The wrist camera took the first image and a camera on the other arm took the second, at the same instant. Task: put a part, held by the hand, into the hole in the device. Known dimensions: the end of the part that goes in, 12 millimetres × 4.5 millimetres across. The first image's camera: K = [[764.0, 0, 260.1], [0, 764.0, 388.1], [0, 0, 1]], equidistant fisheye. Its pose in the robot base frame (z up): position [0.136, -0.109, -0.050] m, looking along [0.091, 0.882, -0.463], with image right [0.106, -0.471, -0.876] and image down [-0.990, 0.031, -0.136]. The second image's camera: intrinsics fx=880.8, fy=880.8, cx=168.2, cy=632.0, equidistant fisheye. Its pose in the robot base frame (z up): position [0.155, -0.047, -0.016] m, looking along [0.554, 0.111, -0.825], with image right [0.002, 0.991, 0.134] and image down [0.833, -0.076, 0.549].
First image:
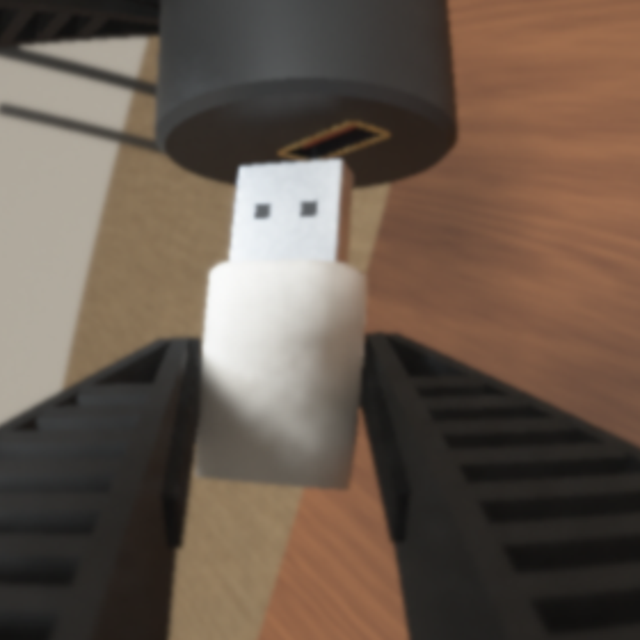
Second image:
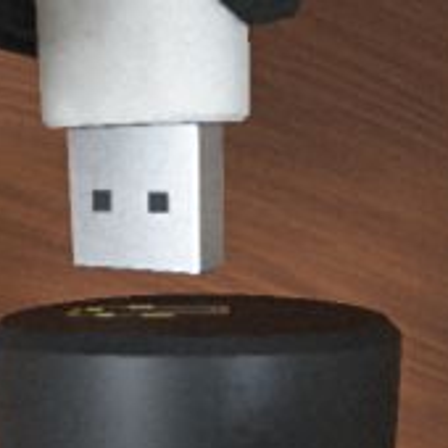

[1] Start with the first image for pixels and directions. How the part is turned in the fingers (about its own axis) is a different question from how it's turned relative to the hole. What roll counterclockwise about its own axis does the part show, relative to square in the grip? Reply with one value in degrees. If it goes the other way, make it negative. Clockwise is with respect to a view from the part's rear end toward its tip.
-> 22

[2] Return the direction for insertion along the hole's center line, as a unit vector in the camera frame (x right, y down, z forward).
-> [0.01, -1.00, 0.04]

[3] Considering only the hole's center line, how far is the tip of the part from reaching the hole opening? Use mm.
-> 4.3 mm

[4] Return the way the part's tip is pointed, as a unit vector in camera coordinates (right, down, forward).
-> [0.08, -0.99, 0.10]

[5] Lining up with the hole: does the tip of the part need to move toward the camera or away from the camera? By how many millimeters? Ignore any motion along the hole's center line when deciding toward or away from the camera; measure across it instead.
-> Away, 3.3 mm

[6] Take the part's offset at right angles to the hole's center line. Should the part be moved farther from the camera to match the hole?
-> Yes

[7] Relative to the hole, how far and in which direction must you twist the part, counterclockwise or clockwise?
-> Twist it 31° counterclockwise.

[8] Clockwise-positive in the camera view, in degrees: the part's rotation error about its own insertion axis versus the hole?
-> 31°

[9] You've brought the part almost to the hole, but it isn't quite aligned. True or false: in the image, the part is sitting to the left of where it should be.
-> True

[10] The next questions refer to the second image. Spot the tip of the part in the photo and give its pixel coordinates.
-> (147, 266)

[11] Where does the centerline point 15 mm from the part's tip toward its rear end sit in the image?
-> (142, 86)

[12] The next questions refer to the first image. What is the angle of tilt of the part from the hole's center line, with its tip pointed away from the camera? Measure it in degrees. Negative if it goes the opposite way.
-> 4

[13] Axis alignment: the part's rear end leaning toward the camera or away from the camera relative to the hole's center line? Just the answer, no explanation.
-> Toward

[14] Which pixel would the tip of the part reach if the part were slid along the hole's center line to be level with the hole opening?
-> (296, 133)

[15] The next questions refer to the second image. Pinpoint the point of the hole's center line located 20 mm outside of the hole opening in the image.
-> (144, 88)

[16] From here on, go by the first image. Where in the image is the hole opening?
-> (332, 143)

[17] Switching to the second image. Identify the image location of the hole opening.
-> (148, 310)

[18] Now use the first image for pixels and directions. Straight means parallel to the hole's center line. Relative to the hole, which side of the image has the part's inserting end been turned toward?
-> Right

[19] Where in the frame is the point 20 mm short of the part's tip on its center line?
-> (282, 345)

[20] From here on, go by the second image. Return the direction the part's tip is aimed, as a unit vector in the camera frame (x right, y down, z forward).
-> [0.02, 0.84, 0.54]

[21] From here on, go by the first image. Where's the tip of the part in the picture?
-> (296, 169)

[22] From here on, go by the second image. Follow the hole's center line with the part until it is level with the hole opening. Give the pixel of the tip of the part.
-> (148, 317)

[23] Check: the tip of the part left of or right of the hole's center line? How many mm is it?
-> 0.0 mm
